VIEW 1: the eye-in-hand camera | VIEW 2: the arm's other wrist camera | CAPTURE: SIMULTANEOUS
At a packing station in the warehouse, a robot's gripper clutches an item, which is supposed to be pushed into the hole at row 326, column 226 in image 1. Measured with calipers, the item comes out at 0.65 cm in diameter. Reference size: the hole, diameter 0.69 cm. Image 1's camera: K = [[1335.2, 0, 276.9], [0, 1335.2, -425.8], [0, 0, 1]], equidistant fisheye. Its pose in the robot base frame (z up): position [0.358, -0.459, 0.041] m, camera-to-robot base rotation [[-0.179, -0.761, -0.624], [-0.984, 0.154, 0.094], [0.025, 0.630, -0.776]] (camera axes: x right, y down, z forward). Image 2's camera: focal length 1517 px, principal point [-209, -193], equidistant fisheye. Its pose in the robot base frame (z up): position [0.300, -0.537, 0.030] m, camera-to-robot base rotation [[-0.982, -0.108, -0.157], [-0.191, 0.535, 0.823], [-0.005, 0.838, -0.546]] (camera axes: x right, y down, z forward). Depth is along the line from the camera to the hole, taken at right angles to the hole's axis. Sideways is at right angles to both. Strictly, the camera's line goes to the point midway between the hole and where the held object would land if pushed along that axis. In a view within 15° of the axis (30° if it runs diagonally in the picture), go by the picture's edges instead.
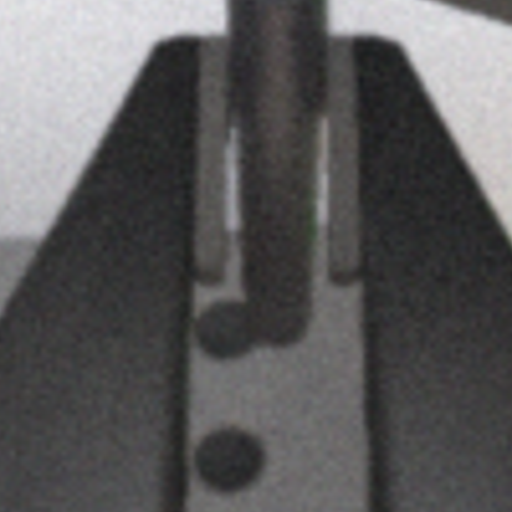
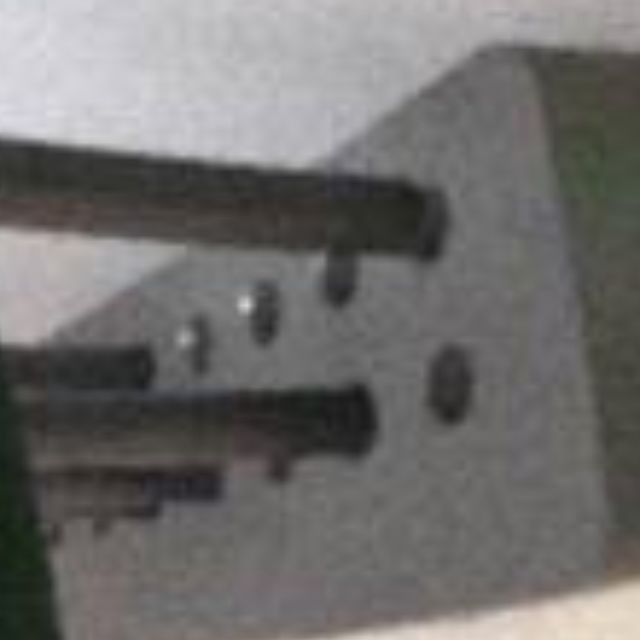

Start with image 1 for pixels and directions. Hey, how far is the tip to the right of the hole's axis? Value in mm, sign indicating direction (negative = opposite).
5.0
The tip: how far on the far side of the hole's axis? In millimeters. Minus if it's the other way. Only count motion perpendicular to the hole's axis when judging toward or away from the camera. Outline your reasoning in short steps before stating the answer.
Image 1: tip at [277, 317], hole at [226, 326]
Image 2: tip at [400, 218], hole at [421, 223]
Let g be the gap along the axis, d the offset away from image 1's camera, and s the offset to the right in image 1
s ≈ 5.0 mm
In image 1 it looks -1.6 mm out along the axis: 0.36 g + 0.93 d - 0.05 s = -1.6
In image 2 it looks 1.8 mm out along the axis: 0.81 g + 0.4 d - 0.43 s = 1.8
Solving: g = 6.9 mm, d = -4.1 mm
Final answer: -4.1
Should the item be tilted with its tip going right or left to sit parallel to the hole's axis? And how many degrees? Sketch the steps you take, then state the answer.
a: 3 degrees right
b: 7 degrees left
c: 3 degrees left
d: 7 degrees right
Tip at [277, 317]
50 mm back along its center line: [277, 78]
If it were straight, that would be at [171, 80]
The difference has a component of 95.4 px right
At about 14.95 px/mm, that's 95.4 / 14.95 = 6.4 mm
Its back end leans asin(6.4 / 50) = 7° that way, so its tip points left
Final answer: d
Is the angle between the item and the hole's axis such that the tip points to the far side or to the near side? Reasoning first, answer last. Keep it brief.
Tip at [277, 317]
50 mm back along its center line: [277, 78]
If it were straight, that would be at [171, 80]
The difference has a component of 39.4 px to the near side
At about 12.78 px/mm, that's 39.4 / 12.78 = 3.1 mm
Its back end leans asin(3.1 / 50) = 4° that way, so its tip points to the far side
Final answer: far side
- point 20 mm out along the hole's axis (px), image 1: [187, 259]
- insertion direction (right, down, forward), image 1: [0.14, 0.77, 0.63]
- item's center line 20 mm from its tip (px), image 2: [203, 202]
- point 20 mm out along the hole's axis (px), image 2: [223, 219]
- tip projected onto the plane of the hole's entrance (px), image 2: [466, 218]
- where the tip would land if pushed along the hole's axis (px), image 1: [287, 338]
